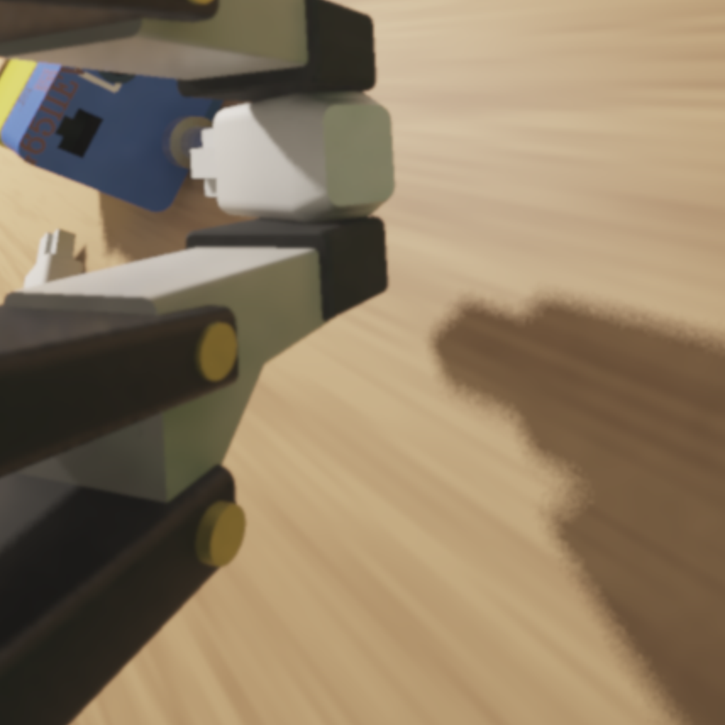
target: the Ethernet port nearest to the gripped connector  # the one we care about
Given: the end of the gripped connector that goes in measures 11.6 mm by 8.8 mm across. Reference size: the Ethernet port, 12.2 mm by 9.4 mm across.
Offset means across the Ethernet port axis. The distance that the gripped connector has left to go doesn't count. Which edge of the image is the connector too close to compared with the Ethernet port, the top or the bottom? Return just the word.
top

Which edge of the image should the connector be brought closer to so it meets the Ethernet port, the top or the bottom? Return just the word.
bottom

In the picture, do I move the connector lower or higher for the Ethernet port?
Move it lower in the picture.

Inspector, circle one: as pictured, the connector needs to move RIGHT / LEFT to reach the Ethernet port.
Left

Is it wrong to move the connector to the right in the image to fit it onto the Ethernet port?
Yes

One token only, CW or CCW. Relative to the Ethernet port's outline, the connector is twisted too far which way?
CCW

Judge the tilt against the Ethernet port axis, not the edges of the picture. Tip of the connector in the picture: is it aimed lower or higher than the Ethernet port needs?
lower

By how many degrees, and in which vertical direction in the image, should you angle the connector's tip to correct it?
10° up
